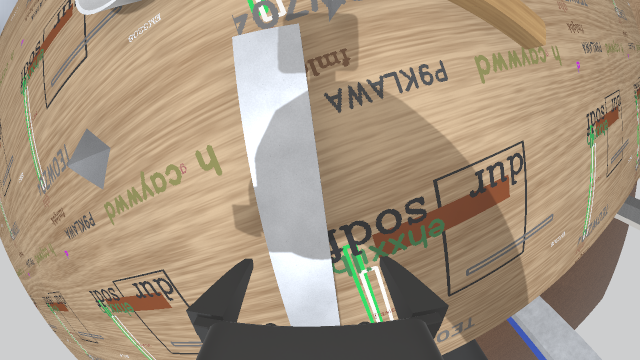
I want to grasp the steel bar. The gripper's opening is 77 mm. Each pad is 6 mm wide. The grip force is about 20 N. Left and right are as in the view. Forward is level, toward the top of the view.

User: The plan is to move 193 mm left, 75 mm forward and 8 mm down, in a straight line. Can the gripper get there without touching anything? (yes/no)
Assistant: no
